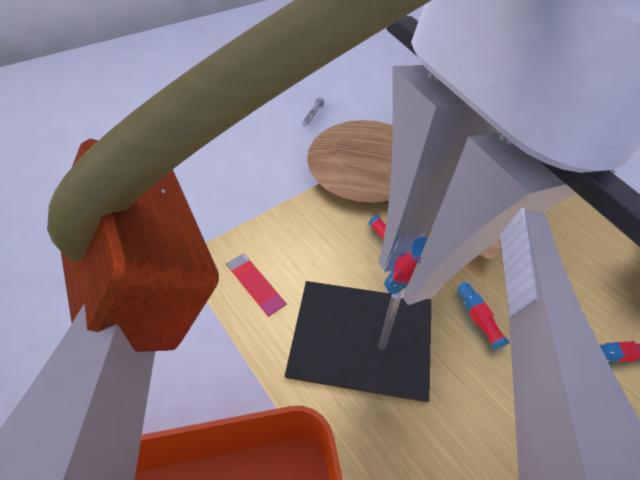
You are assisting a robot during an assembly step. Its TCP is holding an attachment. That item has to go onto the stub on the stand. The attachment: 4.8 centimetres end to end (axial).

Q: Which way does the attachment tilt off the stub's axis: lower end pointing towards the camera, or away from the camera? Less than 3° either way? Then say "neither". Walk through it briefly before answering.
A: Lower end at (393, 285)
30 mm back along its center line: (411, 264)
If it were straight, that would be at (402, 249)
The difference has a component of 10.7 px towards the camera
At about 1.83 px/mm, that's 10.7 / 1.83 = 5.8 mm
Its back end leans asin(5.8 / 30) = 11° that way, so its lower end points away from the camera
Final answer: away

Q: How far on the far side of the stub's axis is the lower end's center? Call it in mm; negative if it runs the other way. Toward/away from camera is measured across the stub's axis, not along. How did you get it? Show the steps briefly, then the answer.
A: Lower end at (393, 285), stub at (396, 295)
Gap along the axis ≈ 13.0 mm
Pushed straight on, it lands at (389, 298)
Its miss has a component of 4.8 px towards the camera
Scale that way ≈ 1.64 px/mm
Offset = 4.8 / 1.64 = 2.9 mm
Final answer: -2.9

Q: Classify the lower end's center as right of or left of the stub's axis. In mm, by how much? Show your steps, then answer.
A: Lower end at (393, 285), stub at (396, 295)
Gap along the axis ≈ 13.0 mm
Pushed straight on, it lands at (389, 298)
Its miss has a component of 5.7 px left
Scale that way ≈ 1.96 px/mm
Offset = 5.7 / 1.96 = 2.9 mm
Final answer: 2.9 mm left

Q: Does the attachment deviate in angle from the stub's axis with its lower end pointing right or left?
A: left

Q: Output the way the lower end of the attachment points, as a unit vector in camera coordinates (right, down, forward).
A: [-0.12, 0.39, 0.91]

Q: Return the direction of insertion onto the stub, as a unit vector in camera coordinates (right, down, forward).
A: [-0.01, 0.61, 0.79]

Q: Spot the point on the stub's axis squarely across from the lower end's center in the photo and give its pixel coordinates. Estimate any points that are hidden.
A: (400, 282)
